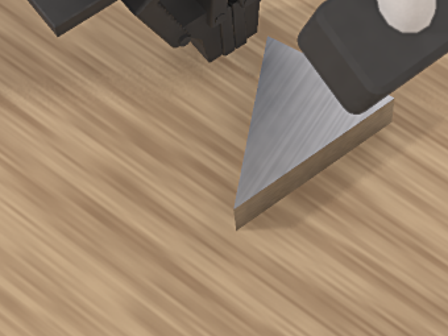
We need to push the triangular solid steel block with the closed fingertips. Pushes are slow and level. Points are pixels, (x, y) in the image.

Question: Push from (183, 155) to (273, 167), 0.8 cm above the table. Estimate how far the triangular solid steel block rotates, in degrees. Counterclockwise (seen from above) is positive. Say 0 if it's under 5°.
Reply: 44
